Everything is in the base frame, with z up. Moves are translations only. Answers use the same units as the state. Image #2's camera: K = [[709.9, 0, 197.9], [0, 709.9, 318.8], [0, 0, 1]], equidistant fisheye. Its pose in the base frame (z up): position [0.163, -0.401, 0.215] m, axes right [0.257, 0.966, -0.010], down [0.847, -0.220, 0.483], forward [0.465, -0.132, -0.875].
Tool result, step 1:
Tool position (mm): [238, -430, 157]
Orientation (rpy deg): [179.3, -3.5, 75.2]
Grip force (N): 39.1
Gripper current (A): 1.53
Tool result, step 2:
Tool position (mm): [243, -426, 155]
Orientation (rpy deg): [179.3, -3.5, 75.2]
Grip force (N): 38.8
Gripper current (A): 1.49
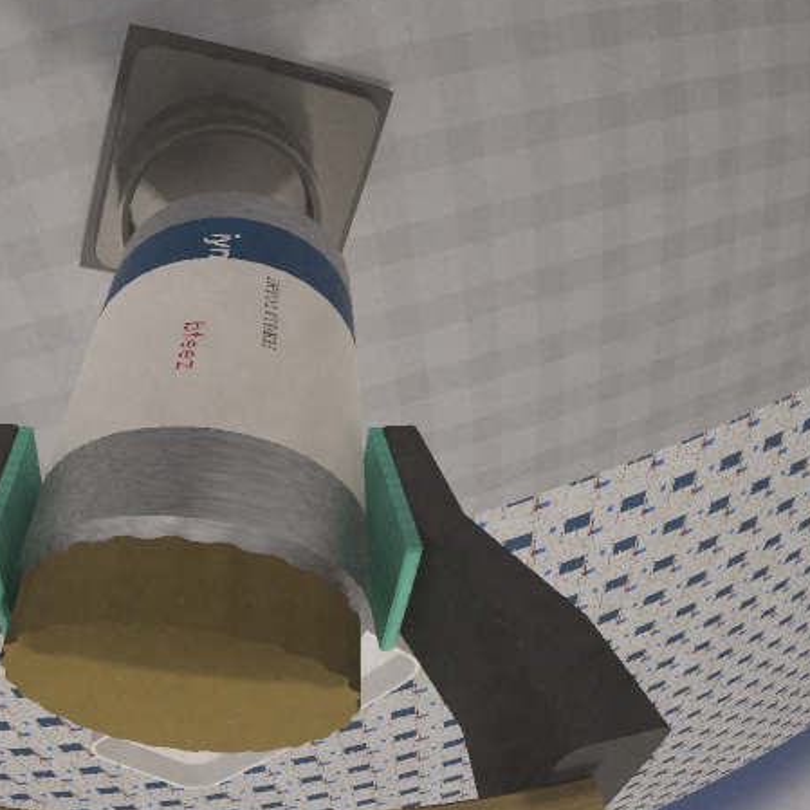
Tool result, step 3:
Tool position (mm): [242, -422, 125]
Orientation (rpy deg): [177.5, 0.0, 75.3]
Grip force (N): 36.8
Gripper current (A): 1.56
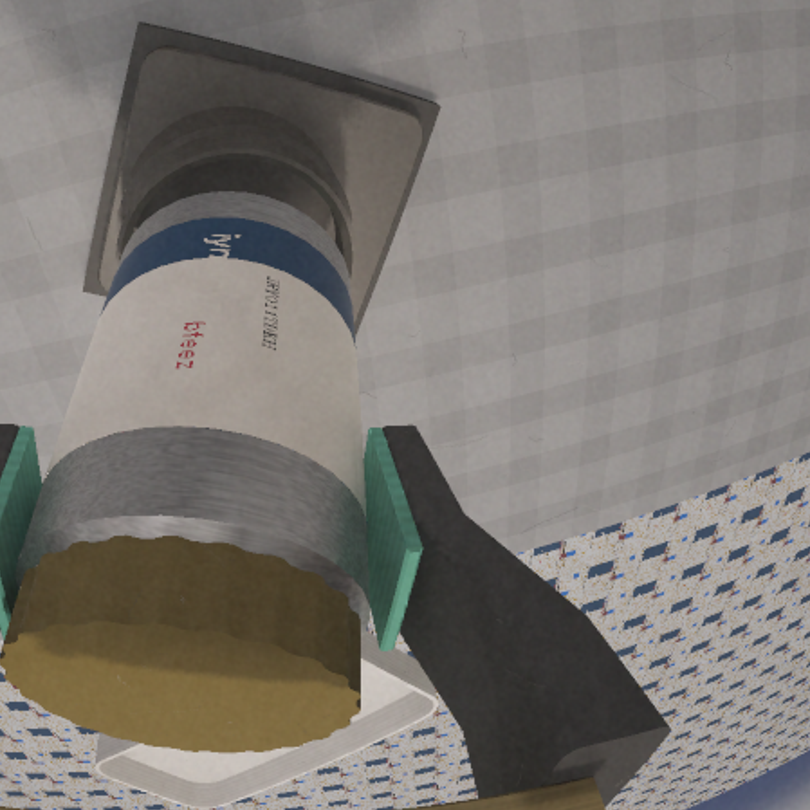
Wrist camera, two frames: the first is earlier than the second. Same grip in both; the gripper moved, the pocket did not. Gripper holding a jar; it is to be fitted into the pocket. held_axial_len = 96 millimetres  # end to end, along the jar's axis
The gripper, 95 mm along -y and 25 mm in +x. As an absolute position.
[267, -517, 125]
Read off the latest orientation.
[177.5, 0.0, 75.3]
